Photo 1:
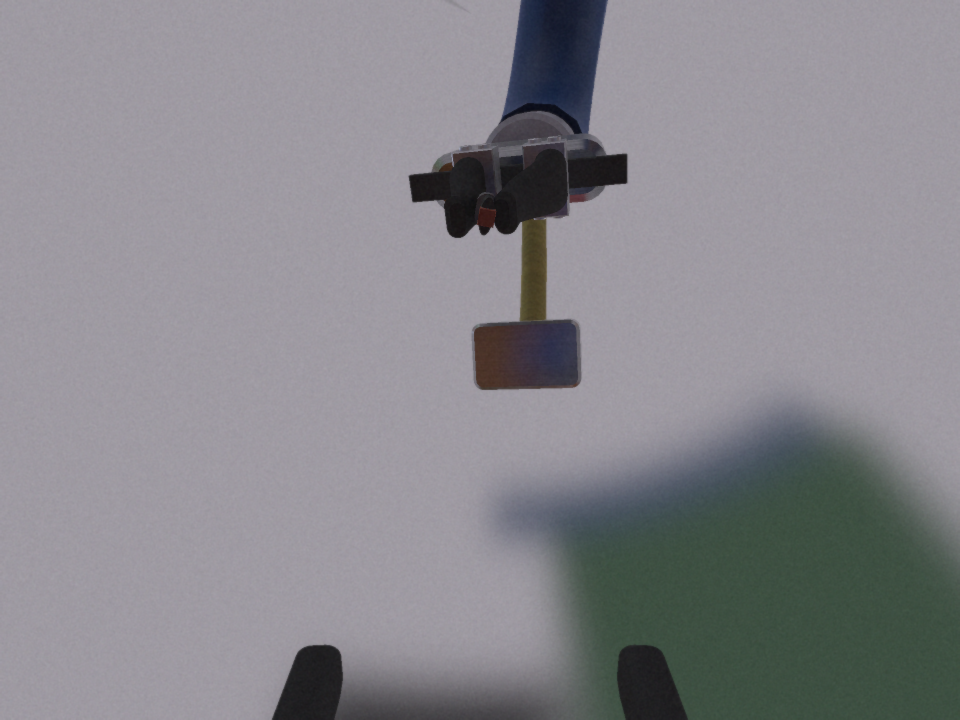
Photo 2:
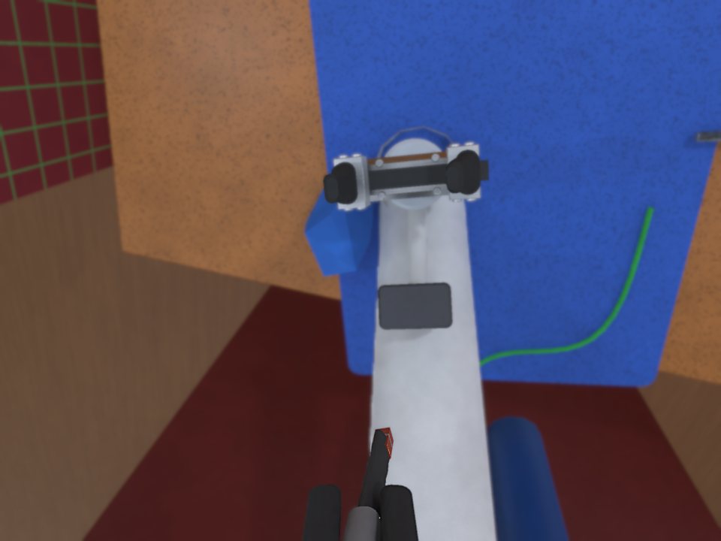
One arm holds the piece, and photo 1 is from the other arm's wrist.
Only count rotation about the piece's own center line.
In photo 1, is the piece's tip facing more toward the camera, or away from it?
Toward

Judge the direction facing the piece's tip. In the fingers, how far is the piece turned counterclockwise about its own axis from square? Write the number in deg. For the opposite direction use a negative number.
-15.2

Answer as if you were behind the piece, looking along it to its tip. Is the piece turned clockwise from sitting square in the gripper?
No

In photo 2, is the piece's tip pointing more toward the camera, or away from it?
Away

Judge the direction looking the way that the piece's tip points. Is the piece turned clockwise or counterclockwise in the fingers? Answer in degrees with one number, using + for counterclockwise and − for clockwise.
15.2
